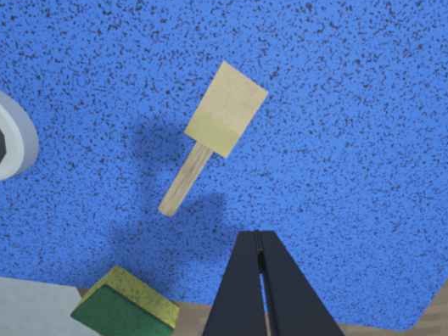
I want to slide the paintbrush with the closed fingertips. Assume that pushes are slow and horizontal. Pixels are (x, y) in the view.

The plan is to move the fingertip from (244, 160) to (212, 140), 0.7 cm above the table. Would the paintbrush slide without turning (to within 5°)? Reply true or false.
true
